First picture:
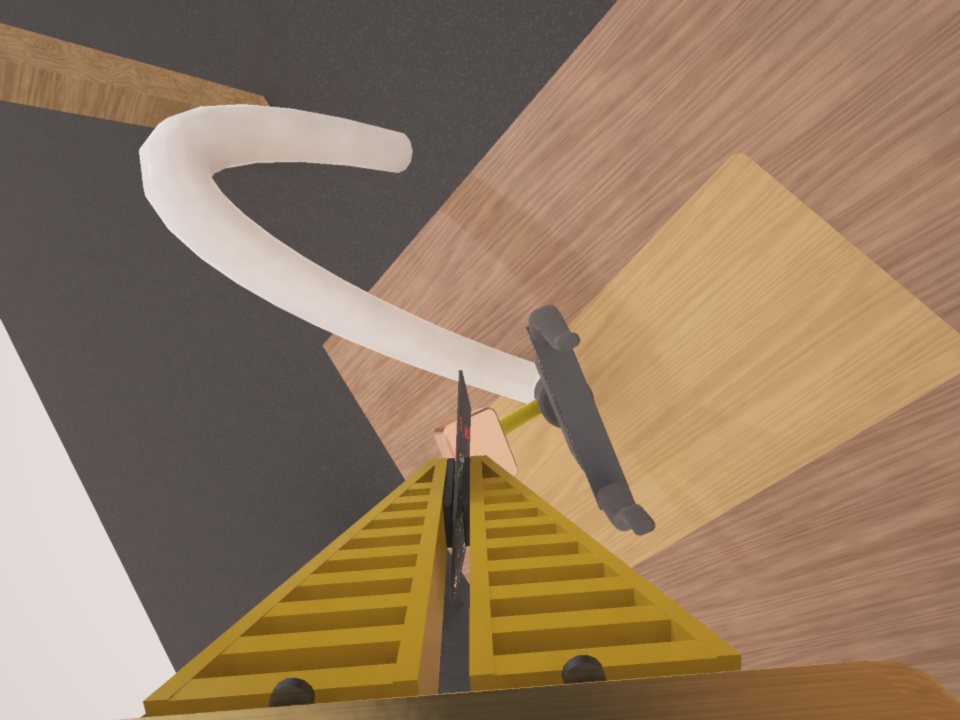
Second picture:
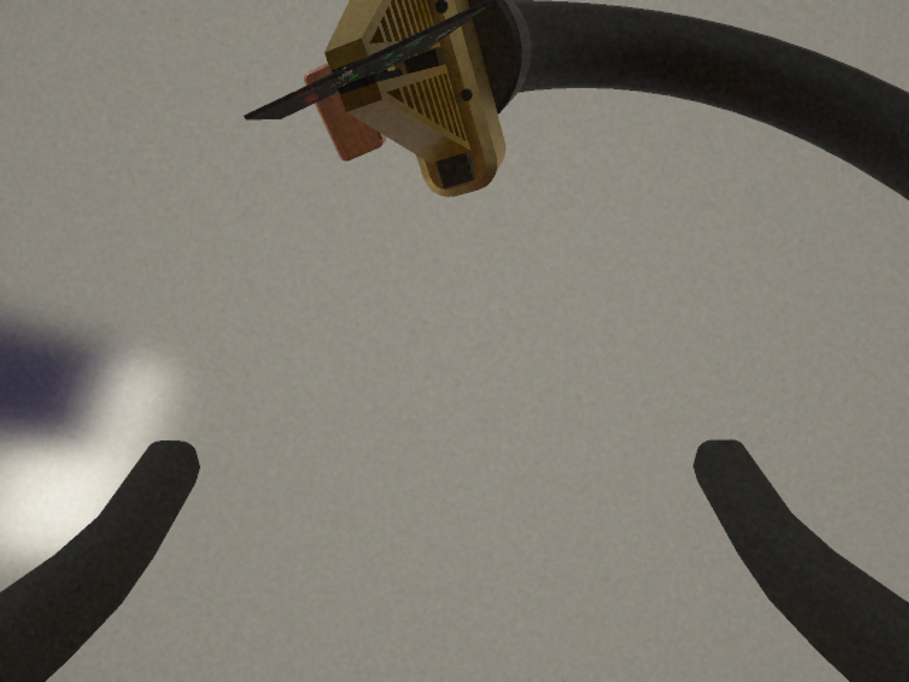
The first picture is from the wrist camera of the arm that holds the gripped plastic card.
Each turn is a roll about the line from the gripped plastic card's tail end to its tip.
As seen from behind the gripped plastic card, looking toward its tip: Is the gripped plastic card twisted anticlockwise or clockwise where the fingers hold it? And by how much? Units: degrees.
5.9° clockwise
